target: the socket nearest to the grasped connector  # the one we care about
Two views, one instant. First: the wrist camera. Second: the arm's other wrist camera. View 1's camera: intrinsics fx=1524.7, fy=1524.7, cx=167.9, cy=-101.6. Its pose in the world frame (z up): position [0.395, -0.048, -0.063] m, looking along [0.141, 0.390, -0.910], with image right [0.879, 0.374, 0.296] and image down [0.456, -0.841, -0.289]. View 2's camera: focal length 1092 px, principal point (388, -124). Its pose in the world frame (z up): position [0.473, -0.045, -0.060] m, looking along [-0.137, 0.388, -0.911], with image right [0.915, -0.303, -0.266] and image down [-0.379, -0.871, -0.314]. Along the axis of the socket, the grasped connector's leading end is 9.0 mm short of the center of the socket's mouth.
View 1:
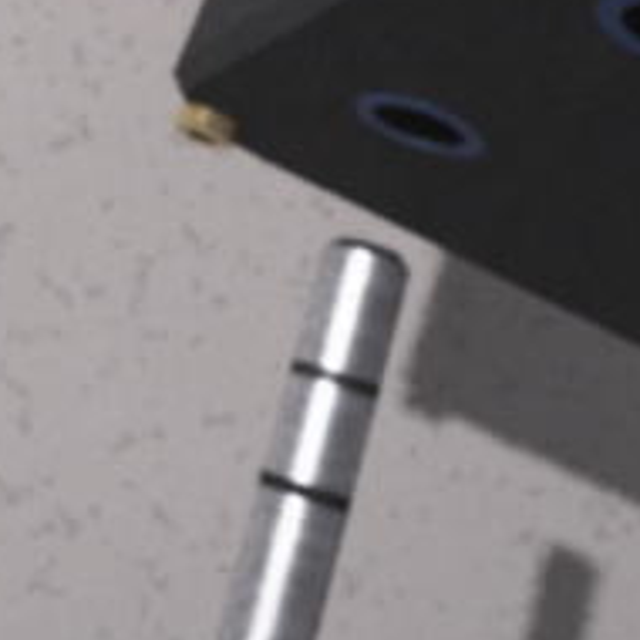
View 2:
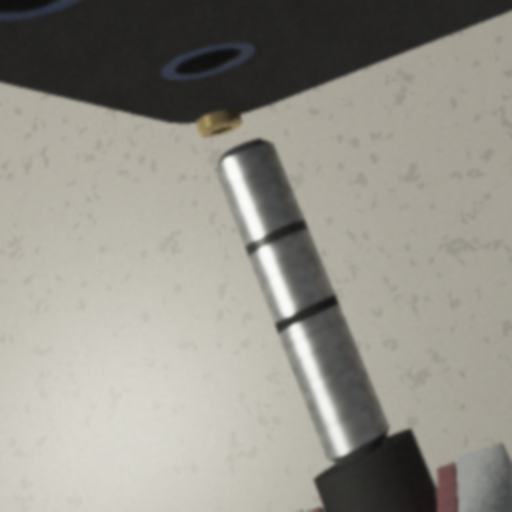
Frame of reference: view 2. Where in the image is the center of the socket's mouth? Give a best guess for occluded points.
(208, 61)
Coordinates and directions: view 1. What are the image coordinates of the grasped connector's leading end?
(370, 246)
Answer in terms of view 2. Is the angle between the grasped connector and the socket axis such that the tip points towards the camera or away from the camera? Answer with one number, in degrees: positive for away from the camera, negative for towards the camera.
-1.6
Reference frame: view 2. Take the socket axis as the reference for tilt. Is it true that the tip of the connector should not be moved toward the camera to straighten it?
Yes
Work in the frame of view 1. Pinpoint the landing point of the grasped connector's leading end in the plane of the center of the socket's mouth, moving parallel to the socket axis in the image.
(410, 131)
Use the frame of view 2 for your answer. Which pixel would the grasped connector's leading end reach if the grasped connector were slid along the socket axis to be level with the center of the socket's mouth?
(219, 63)
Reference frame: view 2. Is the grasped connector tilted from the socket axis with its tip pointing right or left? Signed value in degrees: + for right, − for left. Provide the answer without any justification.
-7.1
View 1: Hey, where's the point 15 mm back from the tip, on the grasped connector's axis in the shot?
(313, 461)
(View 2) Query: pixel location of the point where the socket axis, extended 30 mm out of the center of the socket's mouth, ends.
(287, 369)
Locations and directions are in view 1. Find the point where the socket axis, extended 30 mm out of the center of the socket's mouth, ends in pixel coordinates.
(274, 544)
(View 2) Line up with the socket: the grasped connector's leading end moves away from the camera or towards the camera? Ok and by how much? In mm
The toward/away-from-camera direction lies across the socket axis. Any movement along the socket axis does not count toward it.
towards, 1.7 mm
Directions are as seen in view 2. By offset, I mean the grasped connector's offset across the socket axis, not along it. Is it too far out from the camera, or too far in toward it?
Too far out from the camera, 1.7 mm.
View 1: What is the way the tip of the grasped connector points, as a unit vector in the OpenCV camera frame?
[0.30, -0.90, 0.31]
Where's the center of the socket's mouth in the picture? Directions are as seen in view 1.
(418, 125)
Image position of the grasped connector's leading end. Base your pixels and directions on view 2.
(240, 147)
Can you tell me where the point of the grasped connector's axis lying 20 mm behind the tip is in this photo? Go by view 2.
(319, 345)
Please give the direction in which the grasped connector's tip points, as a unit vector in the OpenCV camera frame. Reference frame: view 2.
[-0.42, -0.85, 0.34]
